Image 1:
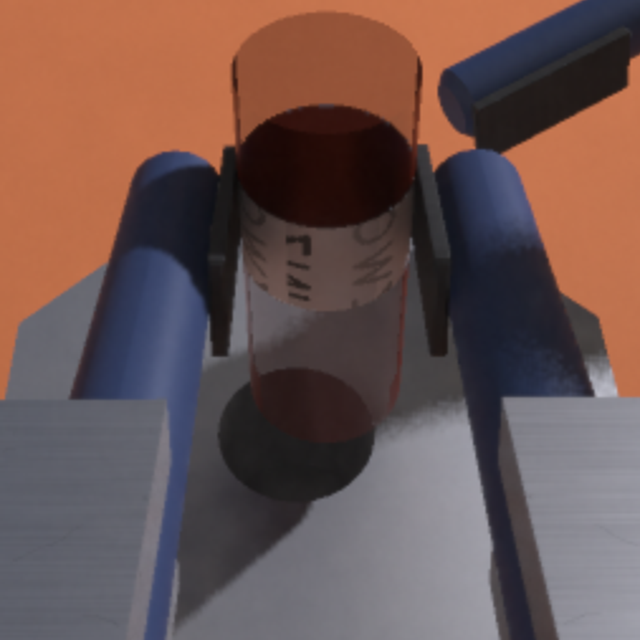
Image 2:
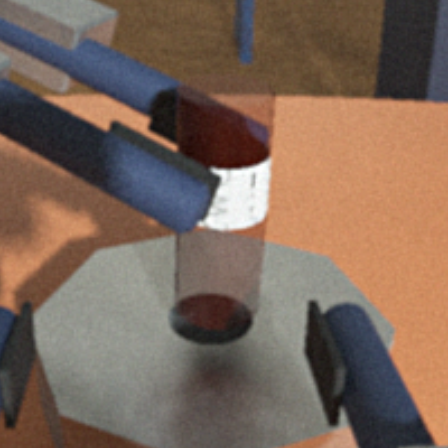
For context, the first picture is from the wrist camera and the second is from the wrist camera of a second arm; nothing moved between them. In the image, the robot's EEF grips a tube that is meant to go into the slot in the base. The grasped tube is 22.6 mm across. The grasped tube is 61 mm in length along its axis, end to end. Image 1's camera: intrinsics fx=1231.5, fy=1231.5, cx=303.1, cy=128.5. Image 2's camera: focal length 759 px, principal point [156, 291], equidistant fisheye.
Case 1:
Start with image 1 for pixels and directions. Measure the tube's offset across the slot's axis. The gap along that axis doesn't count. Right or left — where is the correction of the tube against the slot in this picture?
Left
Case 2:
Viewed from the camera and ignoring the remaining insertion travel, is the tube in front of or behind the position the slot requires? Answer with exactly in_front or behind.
behind
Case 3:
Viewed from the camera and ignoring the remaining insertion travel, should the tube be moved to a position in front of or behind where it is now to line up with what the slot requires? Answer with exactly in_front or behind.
in_front
